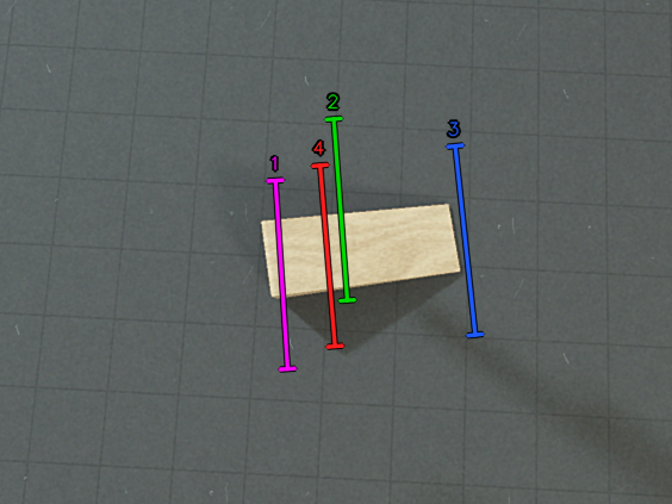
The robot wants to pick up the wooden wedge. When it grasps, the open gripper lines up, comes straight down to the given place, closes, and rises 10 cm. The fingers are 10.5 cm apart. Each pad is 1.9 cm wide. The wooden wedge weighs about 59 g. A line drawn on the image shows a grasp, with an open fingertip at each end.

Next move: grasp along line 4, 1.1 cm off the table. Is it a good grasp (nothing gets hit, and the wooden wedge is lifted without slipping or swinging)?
Yes.
